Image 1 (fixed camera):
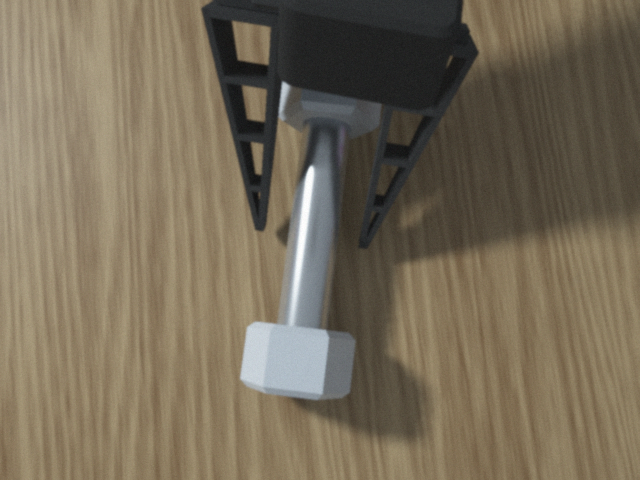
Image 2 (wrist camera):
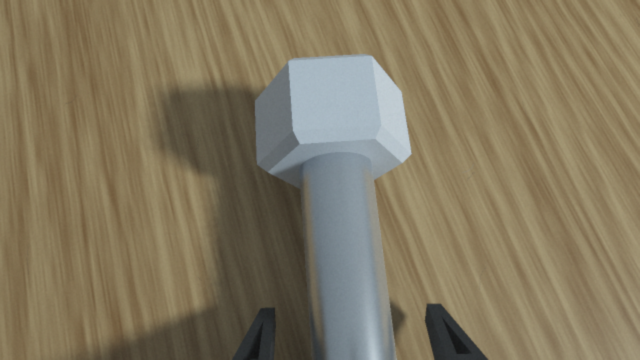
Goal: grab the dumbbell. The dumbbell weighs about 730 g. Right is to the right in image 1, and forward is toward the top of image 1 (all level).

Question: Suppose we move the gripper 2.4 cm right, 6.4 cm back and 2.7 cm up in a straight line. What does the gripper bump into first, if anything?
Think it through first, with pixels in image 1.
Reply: Path of the gripper's tip: [311, 236] to [364, 369]
Height above the table: 1.0 cm to 3.7 cm
After 3.1 cm, a finger hits the dumbbell at [285, 263].
Answer: The dumbbell
